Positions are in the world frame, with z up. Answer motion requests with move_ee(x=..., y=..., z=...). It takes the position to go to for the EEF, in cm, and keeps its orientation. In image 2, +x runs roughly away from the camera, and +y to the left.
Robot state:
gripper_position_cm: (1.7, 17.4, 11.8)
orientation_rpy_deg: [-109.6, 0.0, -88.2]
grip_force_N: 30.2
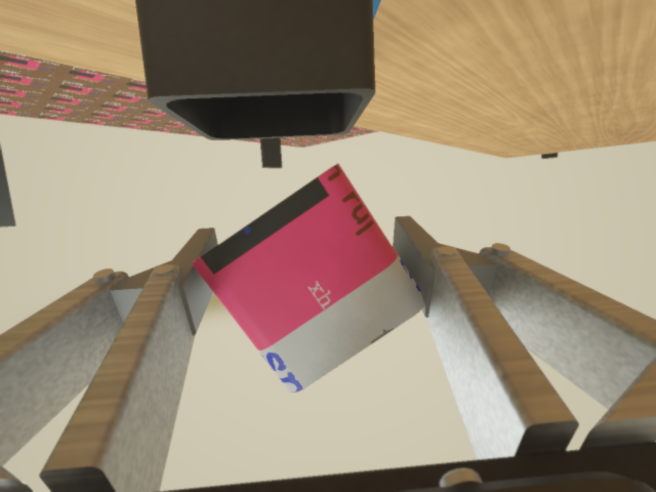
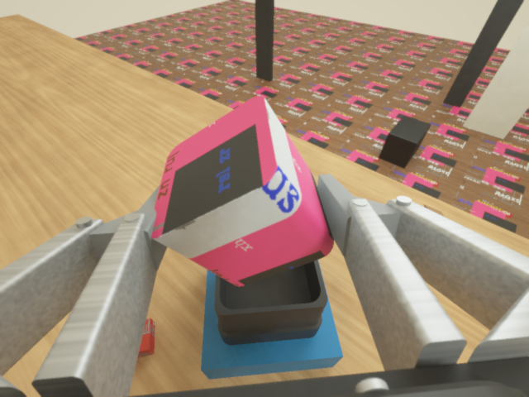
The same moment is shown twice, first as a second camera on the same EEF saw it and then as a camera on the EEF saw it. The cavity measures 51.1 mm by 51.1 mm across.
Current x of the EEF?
1.7 cm

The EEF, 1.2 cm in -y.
move_ee(x=1.7, y=16.2, z=11.8)
